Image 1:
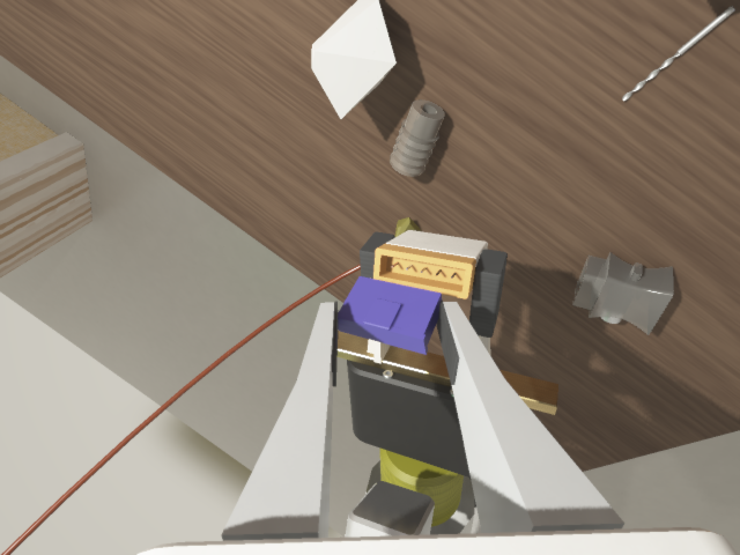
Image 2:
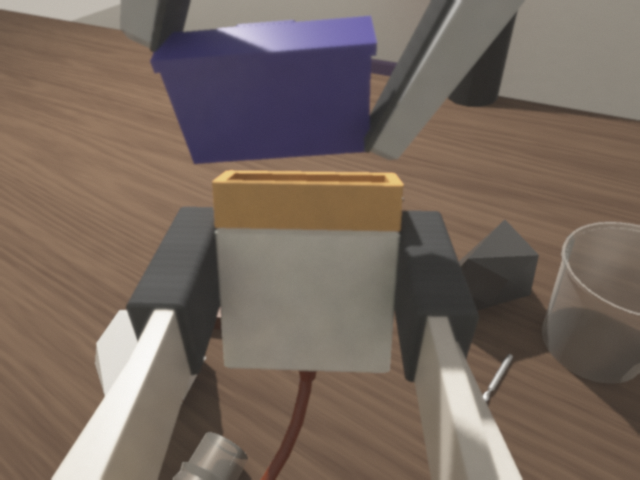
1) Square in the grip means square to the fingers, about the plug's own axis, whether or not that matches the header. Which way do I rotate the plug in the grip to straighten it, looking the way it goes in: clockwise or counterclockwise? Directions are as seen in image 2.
clockwise
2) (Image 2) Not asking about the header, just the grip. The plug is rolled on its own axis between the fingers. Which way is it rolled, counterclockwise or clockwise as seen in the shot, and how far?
Counterclockwise, 14°
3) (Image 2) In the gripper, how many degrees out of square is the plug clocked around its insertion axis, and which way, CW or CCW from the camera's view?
14° CCW
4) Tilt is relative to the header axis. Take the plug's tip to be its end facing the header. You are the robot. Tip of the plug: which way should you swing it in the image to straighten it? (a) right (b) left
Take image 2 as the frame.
b
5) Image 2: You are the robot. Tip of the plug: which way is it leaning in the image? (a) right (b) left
a
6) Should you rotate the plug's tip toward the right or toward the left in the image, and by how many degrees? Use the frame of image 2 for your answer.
Toward the left, 6°
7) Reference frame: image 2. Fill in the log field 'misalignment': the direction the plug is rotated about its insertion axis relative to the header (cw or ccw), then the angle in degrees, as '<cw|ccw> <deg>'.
ccw 2
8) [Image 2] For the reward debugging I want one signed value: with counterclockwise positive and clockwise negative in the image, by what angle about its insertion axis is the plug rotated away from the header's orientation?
2°
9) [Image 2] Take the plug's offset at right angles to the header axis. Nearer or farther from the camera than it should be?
nearer
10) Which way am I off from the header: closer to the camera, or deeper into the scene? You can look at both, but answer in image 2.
Closer to the camera.
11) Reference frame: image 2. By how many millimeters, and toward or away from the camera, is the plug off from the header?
5.7 mm toward the camera.
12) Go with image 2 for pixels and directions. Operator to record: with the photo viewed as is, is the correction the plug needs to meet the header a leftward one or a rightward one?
Rightward
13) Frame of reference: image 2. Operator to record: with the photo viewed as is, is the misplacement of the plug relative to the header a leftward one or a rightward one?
Leftward
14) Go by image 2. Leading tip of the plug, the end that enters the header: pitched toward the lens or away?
Away
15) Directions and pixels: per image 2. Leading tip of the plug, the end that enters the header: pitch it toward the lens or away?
Toward the lens
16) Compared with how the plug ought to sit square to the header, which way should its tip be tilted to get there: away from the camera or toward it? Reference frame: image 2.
Toward it
